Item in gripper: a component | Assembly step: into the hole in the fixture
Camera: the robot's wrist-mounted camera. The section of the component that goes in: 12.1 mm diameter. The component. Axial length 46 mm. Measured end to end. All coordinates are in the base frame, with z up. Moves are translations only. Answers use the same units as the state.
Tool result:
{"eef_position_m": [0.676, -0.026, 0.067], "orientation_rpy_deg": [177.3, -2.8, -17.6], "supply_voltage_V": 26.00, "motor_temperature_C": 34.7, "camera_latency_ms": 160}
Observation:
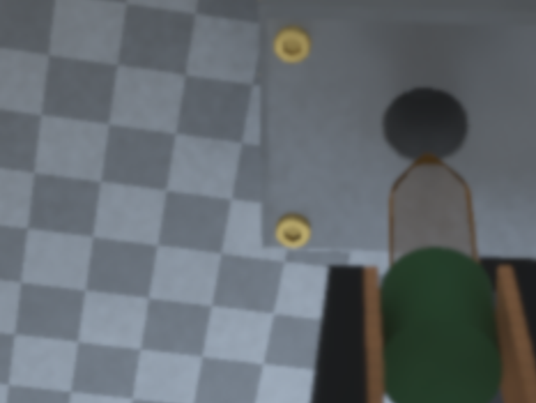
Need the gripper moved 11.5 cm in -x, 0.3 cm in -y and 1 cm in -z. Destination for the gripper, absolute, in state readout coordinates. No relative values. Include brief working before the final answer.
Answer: Now at [0.676, -0.026, 0.067]
Move by [-0.115, -0.003, -0.010]
x: 0.676 - 0.115 = 0.561
y: -0.026 - 0.003 = -0.029
z: 0.067 - 0.010 = 0.057
Answer: [0.561, -0.029, 0.057]
